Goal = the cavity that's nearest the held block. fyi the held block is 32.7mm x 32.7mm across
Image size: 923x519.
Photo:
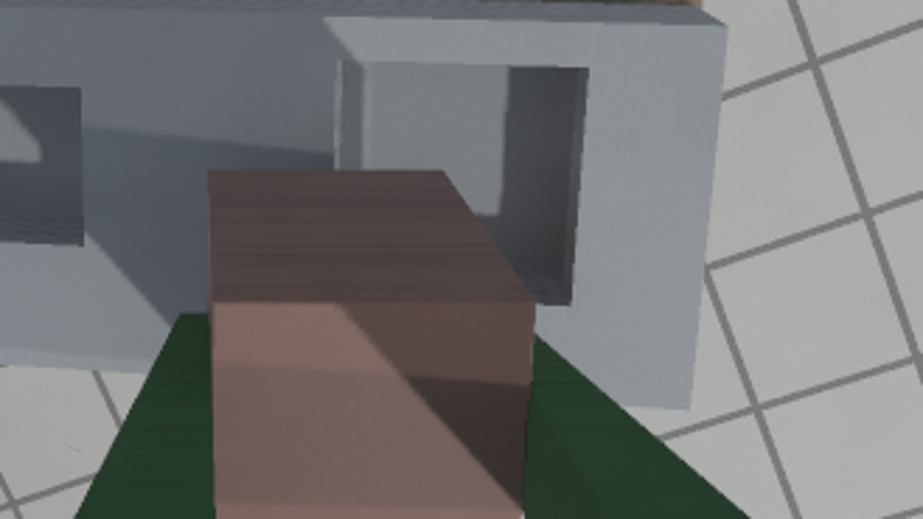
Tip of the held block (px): (322, 280)
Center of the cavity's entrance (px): (454, 184)
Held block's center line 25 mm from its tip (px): (340, 346)
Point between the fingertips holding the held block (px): (343, 358)
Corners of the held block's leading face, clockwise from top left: (207, 169), (442, 169), (431, 387), (206, 387)
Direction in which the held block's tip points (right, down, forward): [-0.01, -0.27, 0.96]
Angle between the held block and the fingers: 0°

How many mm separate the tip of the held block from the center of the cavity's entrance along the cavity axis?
Unclear from nearly end-on: roughly 0 to 11 mm. A side view would settle it.

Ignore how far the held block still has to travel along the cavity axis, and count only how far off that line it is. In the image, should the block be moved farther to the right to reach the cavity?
Yes

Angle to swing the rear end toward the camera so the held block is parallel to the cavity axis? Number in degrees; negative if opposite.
0

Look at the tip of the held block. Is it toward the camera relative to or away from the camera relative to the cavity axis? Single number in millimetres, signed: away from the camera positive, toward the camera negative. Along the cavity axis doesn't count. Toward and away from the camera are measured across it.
15.1

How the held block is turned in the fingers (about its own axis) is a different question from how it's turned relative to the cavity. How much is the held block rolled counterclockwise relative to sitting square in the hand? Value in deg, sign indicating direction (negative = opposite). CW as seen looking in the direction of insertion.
0
